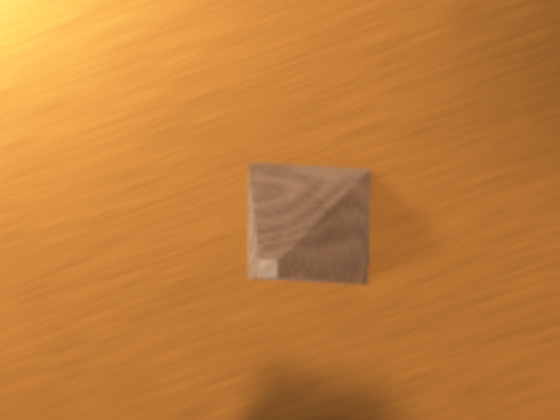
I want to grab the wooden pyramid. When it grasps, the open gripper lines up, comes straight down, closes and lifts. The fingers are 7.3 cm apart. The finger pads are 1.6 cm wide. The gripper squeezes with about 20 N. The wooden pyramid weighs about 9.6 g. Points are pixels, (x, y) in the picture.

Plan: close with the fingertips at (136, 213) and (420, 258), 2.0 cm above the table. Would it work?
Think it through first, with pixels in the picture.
Way in: clear.
The fingers overlap it by 1.7 cm from their tips.
Width at the pads: 1.7 cm
Once gripped, the pads press on it about 20° from head-on.
Weight: about 9.6 g
Center of mass: (297, 236), 0.2 cm horizontally from the middle of where it's gripped
The pads can hold that.
Answer: Yes.
